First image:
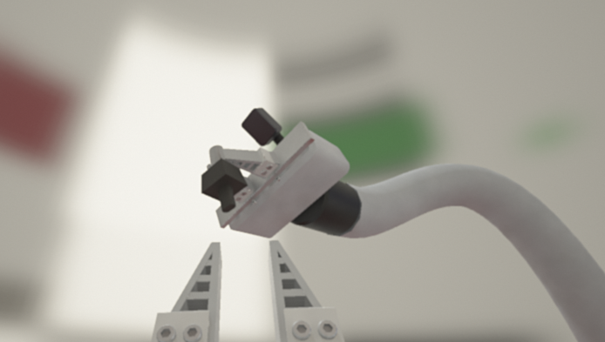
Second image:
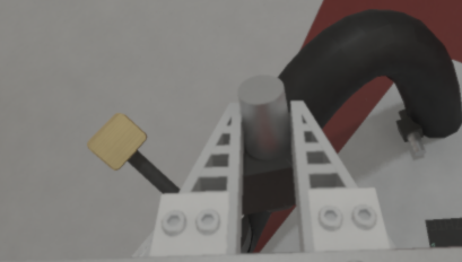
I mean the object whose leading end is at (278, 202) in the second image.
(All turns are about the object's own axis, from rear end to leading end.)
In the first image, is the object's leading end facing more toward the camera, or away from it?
toward
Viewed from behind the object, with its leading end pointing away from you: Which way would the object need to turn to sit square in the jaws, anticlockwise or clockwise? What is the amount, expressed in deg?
7° clockwise
